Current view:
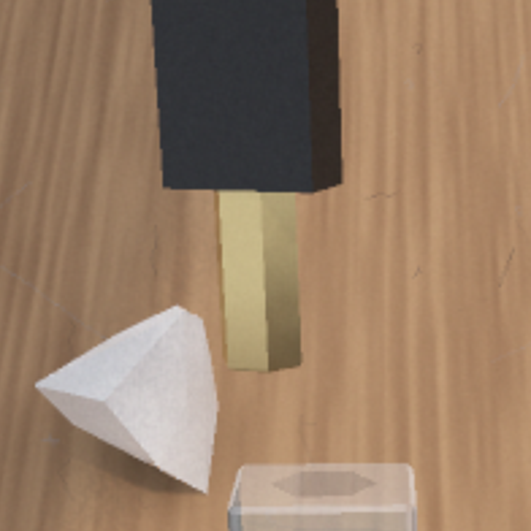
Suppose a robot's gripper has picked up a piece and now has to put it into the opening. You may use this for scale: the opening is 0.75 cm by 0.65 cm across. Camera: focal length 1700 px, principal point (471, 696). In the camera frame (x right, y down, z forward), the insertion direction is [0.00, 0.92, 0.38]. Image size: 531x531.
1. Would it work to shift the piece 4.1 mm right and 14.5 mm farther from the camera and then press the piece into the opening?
Not yet. That move goes the wrong way. Roll the piece 18° counterclockwise, as seen from its back end. Move the piece 4.1 mm right and 14.5 mm closer to the camera. Then guide it straight in.

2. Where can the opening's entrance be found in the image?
(323, 483)

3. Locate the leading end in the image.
(262, 364)

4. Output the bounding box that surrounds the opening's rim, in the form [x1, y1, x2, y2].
[273, 471, 374, 496]

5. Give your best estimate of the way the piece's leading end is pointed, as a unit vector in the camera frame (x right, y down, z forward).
[0.00, 0.92, 0.38]

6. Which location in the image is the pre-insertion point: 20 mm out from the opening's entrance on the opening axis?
(314, 186)

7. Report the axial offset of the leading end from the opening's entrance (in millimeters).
5.5 mm

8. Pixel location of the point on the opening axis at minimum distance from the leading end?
(321, 405)

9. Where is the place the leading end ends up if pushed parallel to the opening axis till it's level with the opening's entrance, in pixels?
(265, 435)
